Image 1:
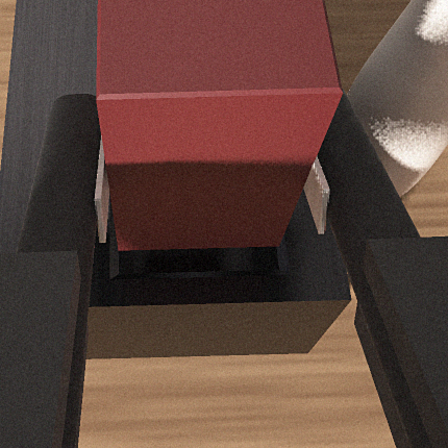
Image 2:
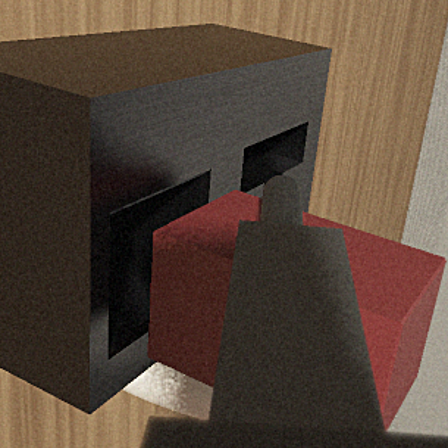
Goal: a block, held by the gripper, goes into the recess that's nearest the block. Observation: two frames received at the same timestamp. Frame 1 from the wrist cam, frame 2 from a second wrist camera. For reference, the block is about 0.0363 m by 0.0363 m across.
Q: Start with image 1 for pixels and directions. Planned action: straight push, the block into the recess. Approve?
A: Yes. It's lined up and straight, so guide it straight in.
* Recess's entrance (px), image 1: (194, 195)
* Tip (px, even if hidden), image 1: (193, 177)
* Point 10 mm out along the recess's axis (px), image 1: (196, 177)
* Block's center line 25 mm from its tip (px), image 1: (199, 123)
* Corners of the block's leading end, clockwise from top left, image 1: (120, 117), (259, 113), (275, 244), (121, 249)
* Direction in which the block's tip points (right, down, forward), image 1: [0.02, 0.49, 0.87]
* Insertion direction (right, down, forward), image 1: [0.02, 0.49, 0.87]
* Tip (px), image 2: (191, 268)
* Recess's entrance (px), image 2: (162, 259)
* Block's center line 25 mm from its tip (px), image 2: (271, 299)
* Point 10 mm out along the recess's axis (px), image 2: (192, 270)
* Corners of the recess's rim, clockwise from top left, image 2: (115, 217), (206, 176), (198, 291), (113, 350)
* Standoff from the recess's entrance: 9.9 mm
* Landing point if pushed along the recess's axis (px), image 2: (162, 257)
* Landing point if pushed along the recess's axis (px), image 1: (192, 195)
